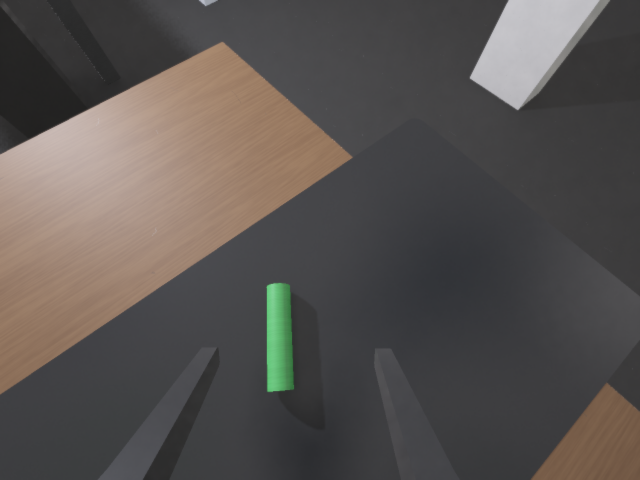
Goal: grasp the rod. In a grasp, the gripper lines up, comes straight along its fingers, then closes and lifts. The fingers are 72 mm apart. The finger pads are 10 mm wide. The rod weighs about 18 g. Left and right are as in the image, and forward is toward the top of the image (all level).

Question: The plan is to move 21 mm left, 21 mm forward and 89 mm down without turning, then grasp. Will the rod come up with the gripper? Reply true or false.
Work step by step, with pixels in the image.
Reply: Open fingertips: (229, 333) and (325, 334)
Their height above the table: 10 mm
Way in: clear.
The fingers overlap it by 15 mm from their tips.
Width at the pads: 18 mm
Once gripped, the pads press on it about 5° from head-on.
Weight: about 18 g
Center of mass: (279, 335)
The pads can hold that.
Answer: true

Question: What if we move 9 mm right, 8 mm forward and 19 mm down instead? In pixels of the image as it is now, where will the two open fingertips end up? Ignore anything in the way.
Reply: (249, 341) and (385, 342)

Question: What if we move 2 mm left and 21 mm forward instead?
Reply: (220, 308) and (367, 309)

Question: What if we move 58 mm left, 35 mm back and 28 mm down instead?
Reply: (109, 433) and (254, 434)

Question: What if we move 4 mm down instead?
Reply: (221, 355) and (373, 356)
